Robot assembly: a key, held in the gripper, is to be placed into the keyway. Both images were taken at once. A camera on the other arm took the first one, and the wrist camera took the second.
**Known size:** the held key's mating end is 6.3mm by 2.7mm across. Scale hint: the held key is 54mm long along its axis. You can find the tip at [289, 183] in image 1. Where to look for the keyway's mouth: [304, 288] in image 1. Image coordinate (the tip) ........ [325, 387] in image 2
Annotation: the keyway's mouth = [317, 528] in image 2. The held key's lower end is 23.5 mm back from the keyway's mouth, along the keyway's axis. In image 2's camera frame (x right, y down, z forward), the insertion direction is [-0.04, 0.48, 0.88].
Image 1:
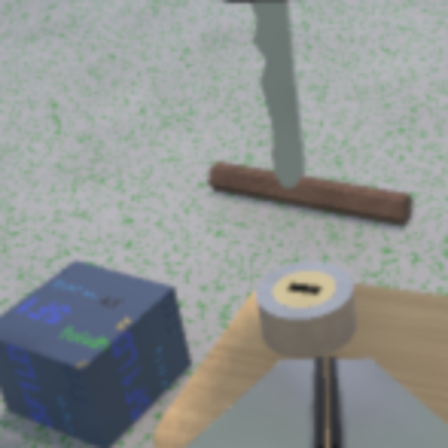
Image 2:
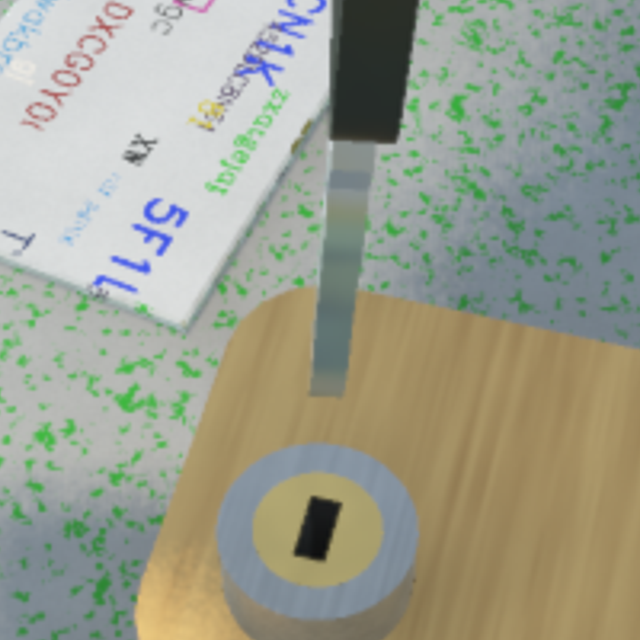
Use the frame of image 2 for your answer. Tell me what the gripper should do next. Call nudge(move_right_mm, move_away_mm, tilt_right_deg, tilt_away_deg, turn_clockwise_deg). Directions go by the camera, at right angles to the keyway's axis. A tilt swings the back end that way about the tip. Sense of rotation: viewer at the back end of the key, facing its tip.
nudge(-0.7, 0.2, -3, -1, 14)
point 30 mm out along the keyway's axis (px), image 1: [287, 148]
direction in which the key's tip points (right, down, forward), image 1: [0.08, 0.82, 0.56]
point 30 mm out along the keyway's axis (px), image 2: [316, 335]
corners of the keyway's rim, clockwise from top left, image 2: [310, 495], [342, 502], [324, 563], [292, 555]
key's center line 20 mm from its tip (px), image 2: [344, 215]
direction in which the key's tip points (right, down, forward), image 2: [-0.10, 0.49, 0.87]
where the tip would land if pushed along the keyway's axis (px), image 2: [325, 530]
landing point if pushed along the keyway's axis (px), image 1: [302, 291]
